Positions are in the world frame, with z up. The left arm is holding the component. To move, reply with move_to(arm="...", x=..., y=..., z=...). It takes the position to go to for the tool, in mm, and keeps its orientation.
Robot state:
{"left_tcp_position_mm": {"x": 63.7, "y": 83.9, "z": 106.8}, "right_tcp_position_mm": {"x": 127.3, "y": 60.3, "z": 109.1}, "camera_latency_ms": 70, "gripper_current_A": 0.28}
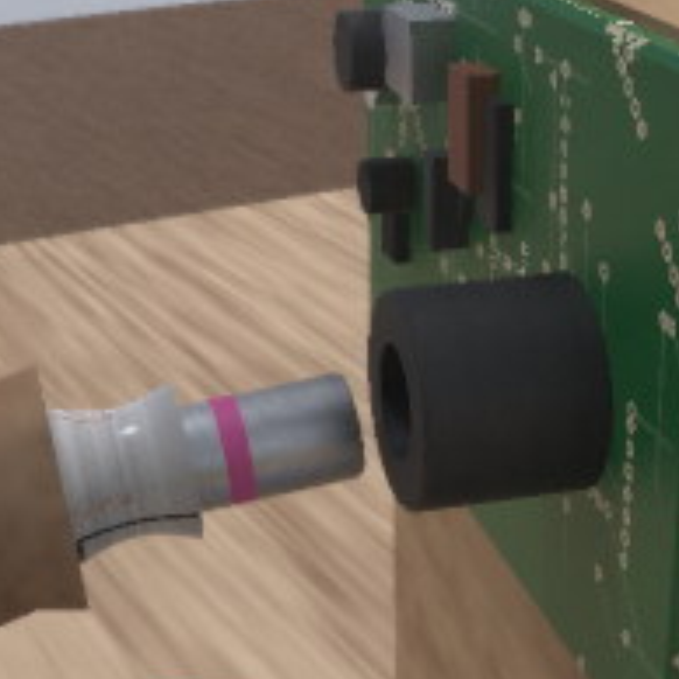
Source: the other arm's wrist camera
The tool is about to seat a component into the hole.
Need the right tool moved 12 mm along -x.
move_to(arm="right", x=115.3, y=60.3, z=109.1)
